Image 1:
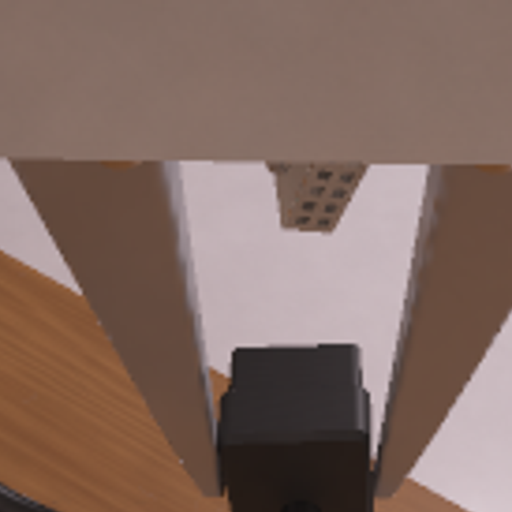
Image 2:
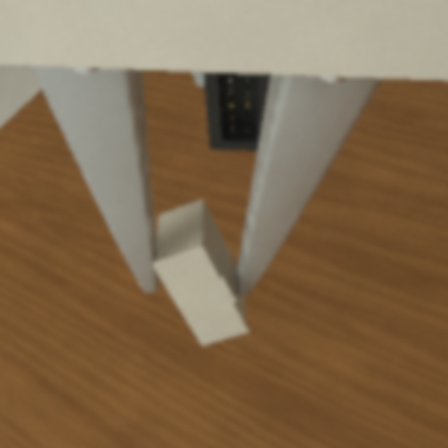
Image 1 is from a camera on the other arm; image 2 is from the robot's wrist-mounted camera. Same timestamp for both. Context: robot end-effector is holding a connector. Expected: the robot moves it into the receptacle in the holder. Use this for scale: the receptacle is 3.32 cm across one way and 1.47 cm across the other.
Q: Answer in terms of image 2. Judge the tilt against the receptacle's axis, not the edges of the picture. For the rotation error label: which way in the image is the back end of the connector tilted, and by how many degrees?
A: Right, 4.7°

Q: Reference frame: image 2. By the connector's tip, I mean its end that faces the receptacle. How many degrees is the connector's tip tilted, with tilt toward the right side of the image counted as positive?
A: -4.7°

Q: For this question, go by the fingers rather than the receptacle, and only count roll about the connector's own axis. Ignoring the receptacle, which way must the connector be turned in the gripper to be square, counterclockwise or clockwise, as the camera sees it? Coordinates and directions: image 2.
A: It must be turned clockwise in the gripper.

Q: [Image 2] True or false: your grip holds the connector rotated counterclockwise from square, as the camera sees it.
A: True

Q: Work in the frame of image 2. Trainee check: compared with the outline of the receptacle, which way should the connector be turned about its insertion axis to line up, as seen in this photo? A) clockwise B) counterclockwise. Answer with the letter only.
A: A

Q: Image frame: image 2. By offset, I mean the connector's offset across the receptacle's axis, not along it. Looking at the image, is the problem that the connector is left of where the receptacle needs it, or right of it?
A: It's left of it.

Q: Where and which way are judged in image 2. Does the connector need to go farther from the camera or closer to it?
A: Farther from the camera, by 4 mm.

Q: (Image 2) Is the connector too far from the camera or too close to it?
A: Too close to the camera, by 4 mm.

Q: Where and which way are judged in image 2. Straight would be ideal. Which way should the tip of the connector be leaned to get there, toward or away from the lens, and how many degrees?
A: Toward the lens, 17.1°
